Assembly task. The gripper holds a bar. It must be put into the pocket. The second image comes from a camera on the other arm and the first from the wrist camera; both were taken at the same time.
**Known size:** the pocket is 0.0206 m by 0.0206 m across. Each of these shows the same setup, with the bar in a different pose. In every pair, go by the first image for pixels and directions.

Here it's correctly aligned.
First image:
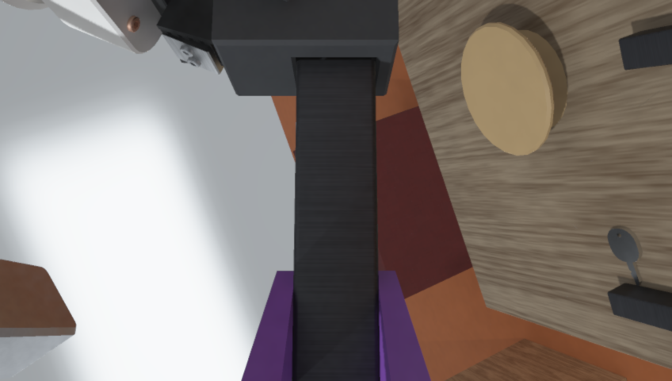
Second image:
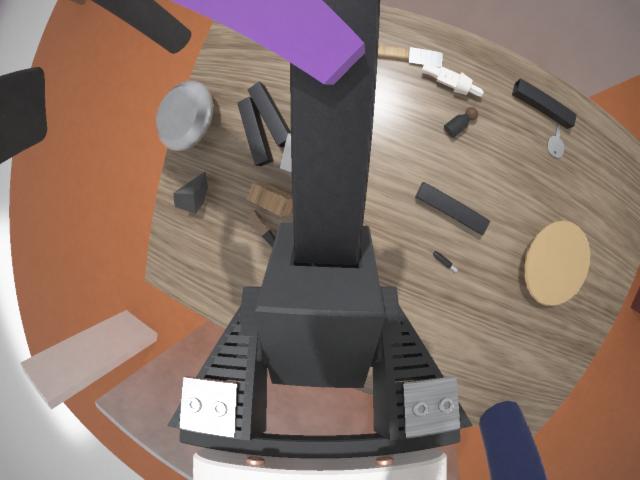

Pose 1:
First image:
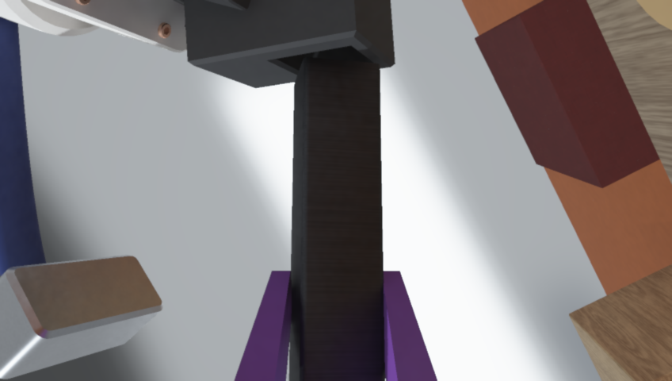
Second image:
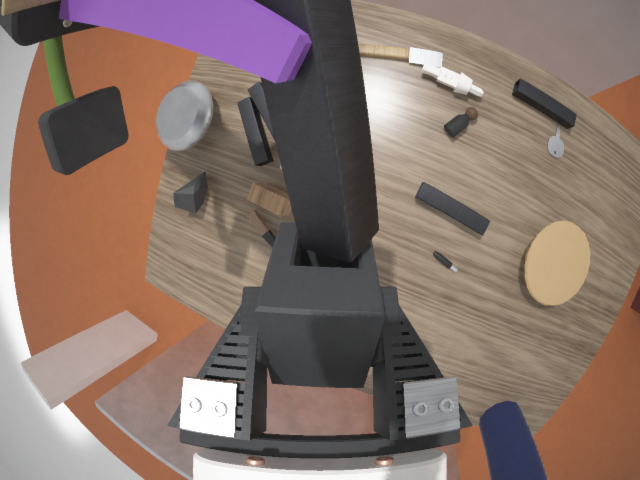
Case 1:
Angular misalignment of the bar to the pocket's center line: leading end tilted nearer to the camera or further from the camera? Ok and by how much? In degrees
10° further

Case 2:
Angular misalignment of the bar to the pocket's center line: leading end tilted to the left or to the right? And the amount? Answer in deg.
4° right

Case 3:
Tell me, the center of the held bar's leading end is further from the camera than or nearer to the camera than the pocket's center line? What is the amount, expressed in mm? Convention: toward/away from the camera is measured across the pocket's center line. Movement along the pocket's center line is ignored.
3.8 mm further
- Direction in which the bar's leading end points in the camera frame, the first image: [0.00, -0.98, 0.21]
